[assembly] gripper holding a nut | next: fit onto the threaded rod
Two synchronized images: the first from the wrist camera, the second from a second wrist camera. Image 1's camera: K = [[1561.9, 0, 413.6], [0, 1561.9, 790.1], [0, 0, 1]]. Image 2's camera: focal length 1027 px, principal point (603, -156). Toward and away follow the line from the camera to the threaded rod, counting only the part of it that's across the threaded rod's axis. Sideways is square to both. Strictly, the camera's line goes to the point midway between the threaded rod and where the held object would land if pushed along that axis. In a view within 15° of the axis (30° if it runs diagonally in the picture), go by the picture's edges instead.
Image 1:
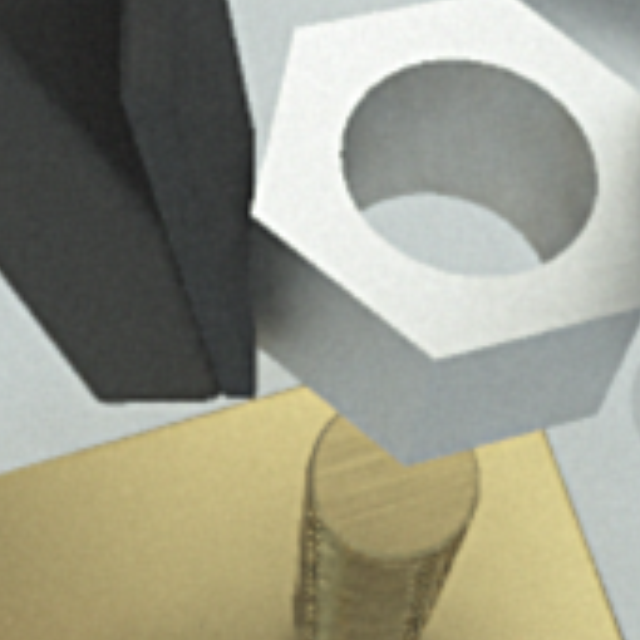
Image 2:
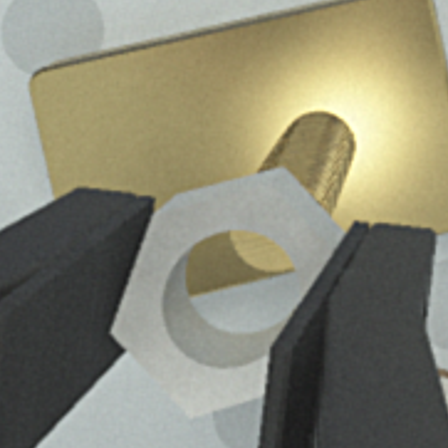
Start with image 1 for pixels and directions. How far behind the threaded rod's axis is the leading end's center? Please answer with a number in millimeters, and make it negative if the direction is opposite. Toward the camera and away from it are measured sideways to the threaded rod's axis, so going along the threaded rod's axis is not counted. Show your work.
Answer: Image 1: leading end at (437, 292), threaded rod at (395, 474)
Image 2: leading end at (248, 270), threaded rod at (276, 228)
Let g be the gap along the axis, d the offset away from image 1's camera, and s the offset to the right in image 1
s ≈ -0.4 mm
In image 1 it looks 13.3 mm out along the axis: 0.36 g + 0.93 d = 13.3
In image 2 it looks 6.4 mm out along the axis: 0.39 g - 0.92 d - 0.09 s = 6.4
Solving: g = 26.2 mm, d = 4.2 mm
Answer: 4.2
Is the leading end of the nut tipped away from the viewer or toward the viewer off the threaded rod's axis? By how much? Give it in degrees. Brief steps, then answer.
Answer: If it were straight, the nut would be seen about 27° from end-on
It's seen about 36° from end-on
Its tail end leans 36 - 27 = 9° away from the viewer, so its leading end points toward the viewer
Answer: Toward, 9 degrees
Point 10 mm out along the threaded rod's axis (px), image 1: (406, 431)
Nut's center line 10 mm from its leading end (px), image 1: (460, 201)
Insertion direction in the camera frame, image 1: [-0.11, 0.15, 0.98]
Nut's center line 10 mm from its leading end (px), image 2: (236, 290)
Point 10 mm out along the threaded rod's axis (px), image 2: (264, 252)
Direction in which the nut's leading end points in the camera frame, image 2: [-0.18, 0.14, 0.97]
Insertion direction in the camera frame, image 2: [-0.12, -0.01, 0.99]
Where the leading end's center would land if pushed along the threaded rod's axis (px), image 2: (283, 204)
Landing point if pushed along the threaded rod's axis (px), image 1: (402, 430)
